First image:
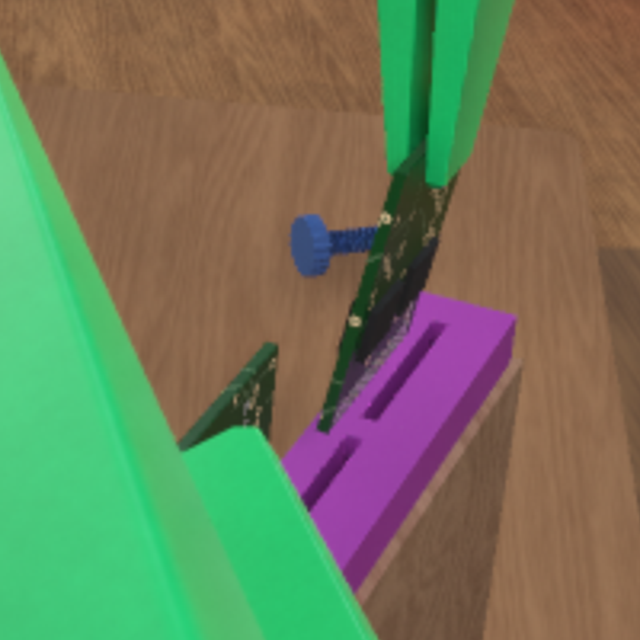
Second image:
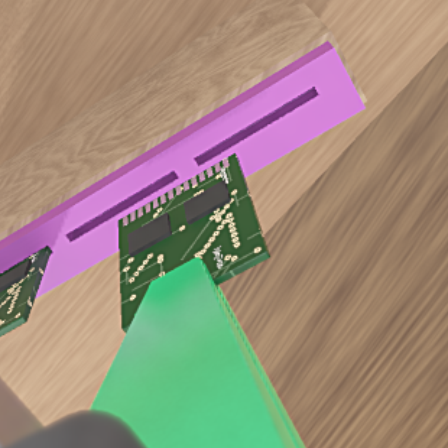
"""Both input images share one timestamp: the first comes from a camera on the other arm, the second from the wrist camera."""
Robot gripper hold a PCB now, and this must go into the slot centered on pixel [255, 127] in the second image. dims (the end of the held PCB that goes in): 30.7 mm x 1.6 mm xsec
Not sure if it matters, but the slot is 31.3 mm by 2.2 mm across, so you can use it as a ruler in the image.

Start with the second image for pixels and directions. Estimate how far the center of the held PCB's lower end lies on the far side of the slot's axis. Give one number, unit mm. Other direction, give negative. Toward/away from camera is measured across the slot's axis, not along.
8.9
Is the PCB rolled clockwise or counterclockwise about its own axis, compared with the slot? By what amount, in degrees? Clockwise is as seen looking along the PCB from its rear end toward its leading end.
Clockwise, 1 degree
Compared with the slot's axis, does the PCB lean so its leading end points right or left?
Left
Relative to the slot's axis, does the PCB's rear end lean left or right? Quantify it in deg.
Right, 4 degrees
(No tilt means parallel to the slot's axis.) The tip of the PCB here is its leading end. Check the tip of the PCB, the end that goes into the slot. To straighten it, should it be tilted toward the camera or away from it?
Away from it
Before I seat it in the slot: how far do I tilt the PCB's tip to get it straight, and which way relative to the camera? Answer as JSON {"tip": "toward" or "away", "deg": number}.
{"tip": "away", "deg": 9}
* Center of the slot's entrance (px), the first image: (406, 368)
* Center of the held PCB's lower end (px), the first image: (363, 380)
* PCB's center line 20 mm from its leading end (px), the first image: (403, 252)
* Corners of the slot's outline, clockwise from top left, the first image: (433, 319), (448, 323), (376, 420), (360, 416)
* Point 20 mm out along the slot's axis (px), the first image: (421, 241)
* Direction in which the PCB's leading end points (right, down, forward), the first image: [-0.18, 0.84, 0.51]
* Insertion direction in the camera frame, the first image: [-0.04, 0.89, 0.45]
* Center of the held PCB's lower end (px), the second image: (177, 189)
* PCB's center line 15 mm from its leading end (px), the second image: (182, 225)
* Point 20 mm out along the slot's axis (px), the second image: (263, 156)
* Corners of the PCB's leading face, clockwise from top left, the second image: (117, 219), (235, 152), (238, 157), (121, 224)
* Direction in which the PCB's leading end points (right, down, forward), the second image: [-0.09, -0.58, 0.81]
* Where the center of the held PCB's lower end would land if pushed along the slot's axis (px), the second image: (177, 175)
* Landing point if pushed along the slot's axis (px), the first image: (356, 437)
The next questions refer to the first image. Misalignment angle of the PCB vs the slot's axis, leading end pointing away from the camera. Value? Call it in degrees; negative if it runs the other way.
3
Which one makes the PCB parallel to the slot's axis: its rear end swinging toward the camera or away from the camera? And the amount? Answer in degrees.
Away, 3 degrees
